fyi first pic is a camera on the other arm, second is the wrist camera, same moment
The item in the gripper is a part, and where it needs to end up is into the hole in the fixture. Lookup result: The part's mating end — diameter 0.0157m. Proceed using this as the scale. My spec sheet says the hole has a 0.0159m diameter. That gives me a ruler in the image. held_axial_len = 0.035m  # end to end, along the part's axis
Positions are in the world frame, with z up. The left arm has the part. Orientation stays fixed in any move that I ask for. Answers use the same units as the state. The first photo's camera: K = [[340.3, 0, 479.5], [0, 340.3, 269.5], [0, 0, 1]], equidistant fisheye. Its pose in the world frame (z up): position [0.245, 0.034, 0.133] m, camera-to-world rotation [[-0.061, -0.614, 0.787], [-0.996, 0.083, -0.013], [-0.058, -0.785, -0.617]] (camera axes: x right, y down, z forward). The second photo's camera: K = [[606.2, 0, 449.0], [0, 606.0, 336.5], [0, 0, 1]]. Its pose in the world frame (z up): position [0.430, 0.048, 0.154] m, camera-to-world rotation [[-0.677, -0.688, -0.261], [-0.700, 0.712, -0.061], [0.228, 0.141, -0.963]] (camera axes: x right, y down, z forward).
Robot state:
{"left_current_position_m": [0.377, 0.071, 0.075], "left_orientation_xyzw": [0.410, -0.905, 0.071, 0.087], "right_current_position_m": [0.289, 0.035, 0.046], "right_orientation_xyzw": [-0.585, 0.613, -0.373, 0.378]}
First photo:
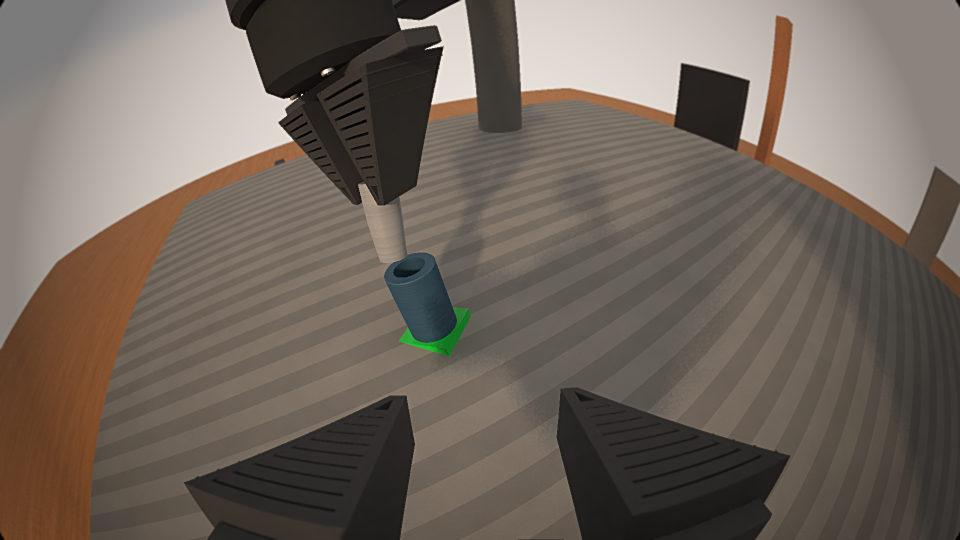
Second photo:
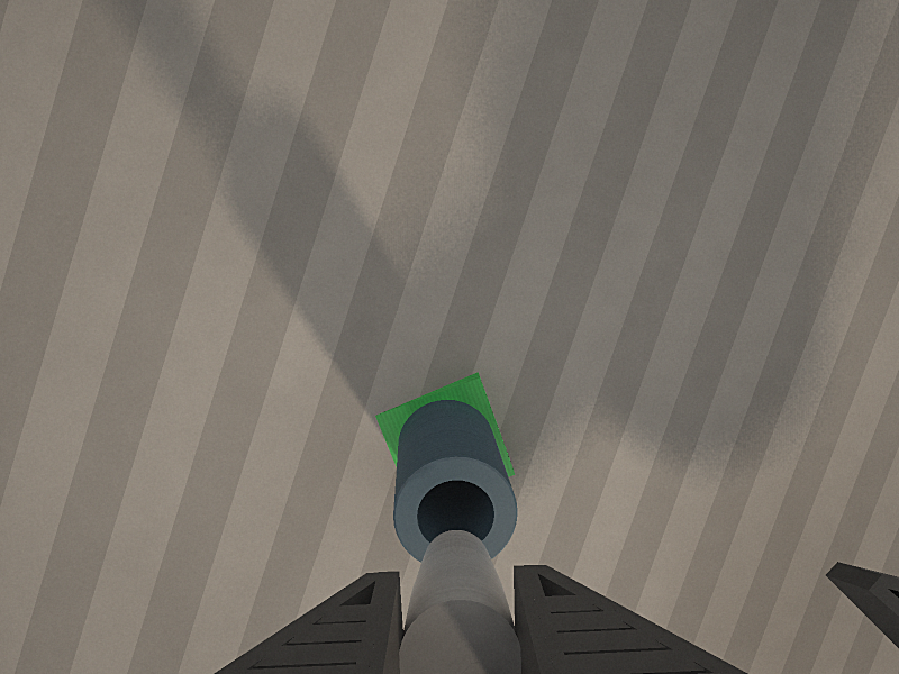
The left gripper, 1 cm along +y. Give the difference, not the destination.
[0.000, 0.010, 0.000]
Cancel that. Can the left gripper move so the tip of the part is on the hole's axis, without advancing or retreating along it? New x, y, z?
[0.380, 0.067, 0.075]
